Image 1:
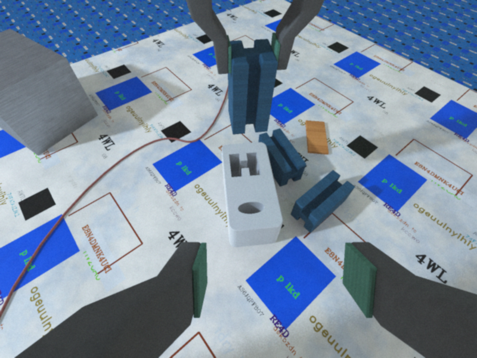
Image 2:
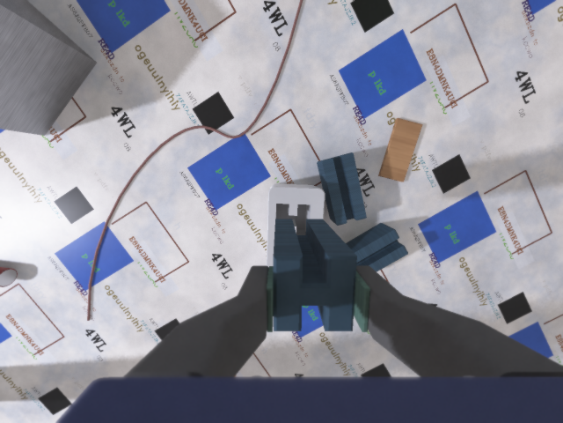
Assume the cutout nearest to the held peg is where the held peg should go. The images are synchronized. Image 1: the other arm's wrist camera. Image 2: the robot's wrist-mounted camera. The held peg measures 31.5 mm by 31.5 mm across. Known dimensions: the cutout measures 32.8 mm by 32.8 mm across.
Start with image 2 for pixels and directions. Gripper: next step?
Roll the held peg 2° clockwise, as seen from its back end. Then push it straight in.
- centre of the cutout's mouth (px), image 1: (244, 164)
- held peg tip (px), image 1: (247, 121)
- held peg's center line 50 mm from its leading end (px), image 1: (250, 73)
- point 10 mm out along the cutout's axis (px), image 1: (244, 158)
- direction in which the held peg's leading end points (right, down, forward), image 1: [-0.02, 0.57, 0.82]
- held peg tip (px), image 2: (298, 241)
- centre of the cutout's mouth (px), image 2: (292, 221)
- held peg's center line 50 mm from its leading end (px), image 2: (308, 274)
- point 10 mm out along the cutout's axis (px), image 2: (293, 223)
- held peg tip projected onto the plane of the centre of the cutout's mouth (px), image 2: (292, 220)
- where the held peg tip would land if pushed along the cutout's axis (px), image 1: (244, 164)
